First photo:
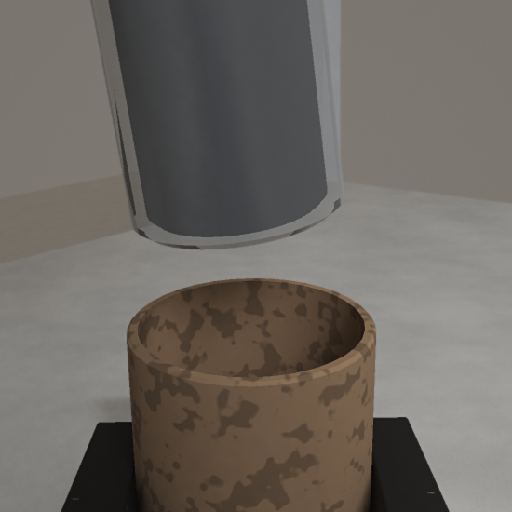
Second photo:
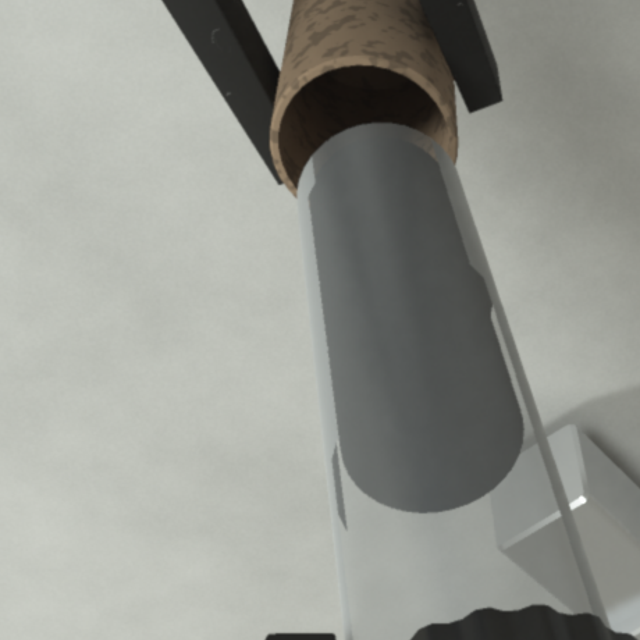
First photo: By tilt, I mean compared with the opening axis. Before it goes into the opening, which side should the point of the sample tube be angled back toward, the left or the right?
It should be angled back toward the left.
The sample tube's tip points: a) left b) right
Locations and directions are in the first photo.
b
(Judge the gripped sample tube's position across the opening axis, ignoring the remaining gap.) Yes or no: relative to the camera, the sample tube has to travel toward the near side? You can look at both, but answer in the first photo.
Yes
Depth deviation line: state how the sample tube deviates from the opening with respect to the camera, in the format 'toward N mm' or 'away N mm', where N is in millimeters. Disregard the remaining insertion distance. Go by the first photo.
away 3.5 mm
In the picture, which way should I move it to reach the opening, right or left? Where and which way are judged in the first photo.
right
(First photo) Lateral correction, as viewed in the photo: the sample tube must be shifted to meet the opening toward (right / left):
Right
